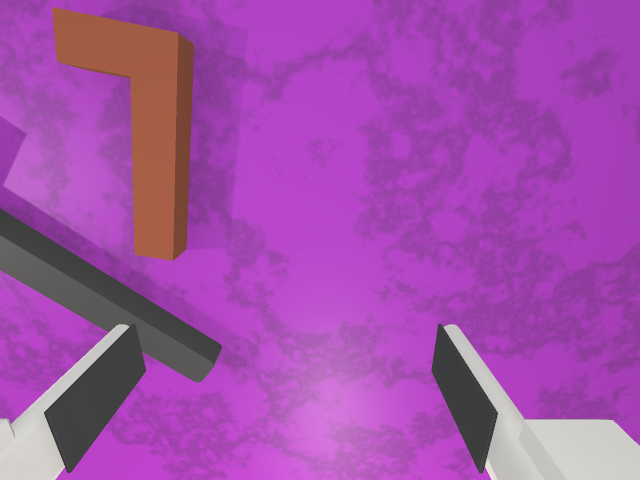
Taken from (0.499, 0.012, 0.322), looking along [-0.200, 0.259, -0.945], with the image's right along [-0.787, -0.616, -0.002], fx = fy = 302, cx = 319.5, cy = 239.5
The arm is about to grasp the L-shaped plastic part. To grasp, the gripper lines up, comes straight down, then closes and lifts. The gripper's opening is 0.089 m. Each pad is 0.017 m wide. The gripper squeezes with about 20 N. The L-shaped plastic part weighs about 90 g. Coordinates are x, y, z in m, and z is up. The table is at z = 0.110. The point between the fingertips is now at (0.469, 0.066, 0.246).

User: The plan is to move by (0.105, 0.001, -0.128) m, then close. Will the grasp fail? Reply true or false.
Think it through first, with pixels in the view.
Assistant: Open fingertips: (103, 129) and (243, 129)
Their height above the table: 0.008 m
Way in: clear.
The fingers overlap it by 0.014 m from their tips.
Width at the pads: 0.028 m
Once gripped, the pads press on it head-on.
Weight: about 90 g
Center of mass: (150, 132), 0.008 m horizontally from the middle of where it's gripped
The pads can hold that.
Answer: false

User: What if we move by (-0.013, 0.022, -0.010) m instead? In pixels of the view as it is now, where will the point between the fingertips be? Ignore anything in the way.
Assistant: (285, 386)

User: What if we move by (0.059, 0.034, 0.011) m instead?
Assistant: (19, 344)
